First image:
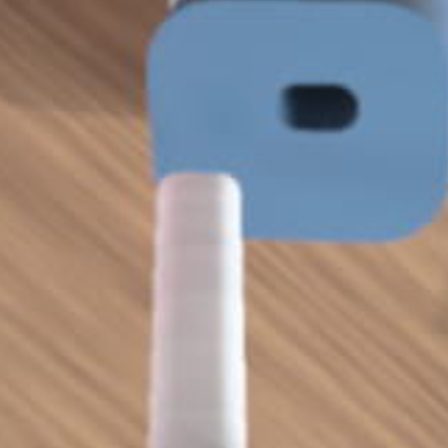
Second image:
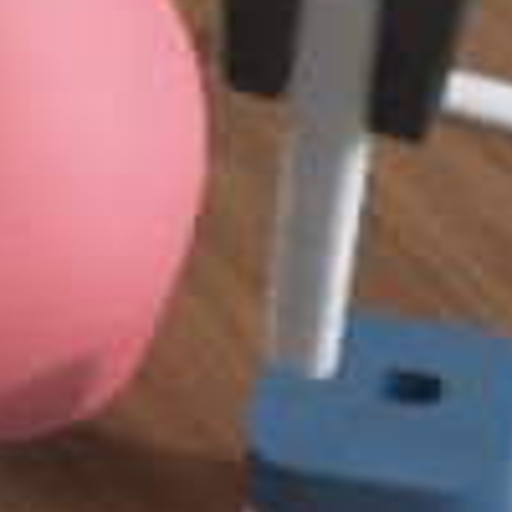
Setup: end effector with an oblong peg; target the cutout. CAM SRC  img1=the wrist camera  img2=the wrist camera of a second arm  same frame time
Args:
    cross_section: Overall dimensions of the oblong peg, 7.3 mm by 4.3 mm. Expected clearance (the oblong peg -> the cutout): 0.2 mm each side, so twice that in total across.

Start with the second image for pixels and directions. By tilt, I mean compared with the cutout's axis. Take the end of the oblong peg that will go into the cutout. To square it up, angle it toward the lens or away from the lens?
Toward the lens
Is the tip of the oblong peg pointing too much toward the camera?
No
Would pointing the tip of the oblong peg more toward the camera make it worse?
No
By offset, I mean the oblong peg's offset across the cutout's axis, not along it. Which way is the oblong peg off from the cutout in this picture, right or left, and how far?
Left, 11 mm
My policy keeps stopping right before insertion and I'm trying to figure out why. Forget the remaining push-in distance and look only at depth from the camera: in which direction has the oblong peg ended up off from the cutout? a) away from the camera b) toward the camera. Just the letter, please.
b
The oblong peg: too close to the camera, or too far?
Too close
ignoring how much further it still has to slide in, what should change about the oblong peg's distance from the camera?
make it farther
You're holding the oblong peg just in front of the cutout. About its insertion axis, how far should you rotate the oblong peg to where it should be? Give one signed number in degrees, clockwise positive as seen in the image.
-4°
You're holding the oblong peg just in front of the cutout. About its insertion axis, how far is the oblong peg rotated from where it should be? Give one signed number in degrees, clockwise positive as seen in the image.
+4°
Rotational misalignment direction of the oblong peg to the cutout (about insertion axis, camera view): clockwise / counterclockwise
clockwise
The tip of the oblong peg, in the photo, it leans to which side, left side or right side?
left
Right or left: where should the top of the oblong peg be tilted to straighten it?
left
